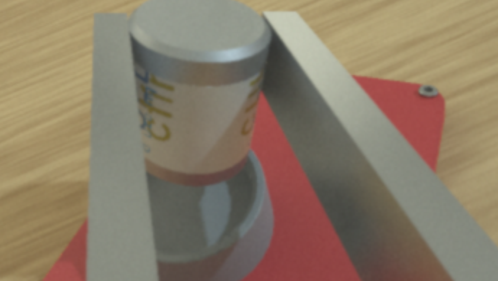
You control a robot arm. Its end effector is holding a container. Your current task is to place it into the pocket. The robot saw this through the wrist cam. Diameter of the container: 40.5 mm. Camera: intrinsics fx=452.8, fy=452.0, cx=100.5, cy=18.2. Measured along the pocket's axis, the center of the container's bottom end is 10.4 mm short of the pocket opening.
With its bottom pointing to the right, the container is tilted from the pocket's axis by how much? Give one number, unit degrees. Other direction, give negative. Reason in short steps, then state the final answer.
Bottom at (185, 143)
30 mm back along its center line: (193, 68)
If it were straight, that would be at (161, 75)
The difference has a component of 32.1 px to the right
At about 3.28 px/mm, that's 32.1 / 3.28 = 9.8 mm
Its upper end leans asin(9.8 / 30) = 19° that way, so its bottom points to the left
Answer: -19

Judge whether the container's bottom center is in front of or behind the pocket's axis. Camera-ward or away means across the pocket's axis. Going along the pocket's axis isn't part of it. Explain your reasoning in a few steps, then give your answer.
Bottom at (185, 143), pocket at (180, 183)
Gap along the axis ≈ 10.4 mm
Pushed straight in, it lands at (192, 164)
Its miss has a component of 14.3 px away from the viewer
Scale that way ≈ 2.36 px/mm
Offset = 14.3 / 2.36 = 6.1 mm
Answer: Behind
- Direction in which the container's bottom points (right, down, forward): [0.01, 0.89, 0.46]
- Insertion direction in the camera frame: [0.33, 0.82, 0.46]
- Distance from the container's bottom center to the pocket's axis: 8.8 mm
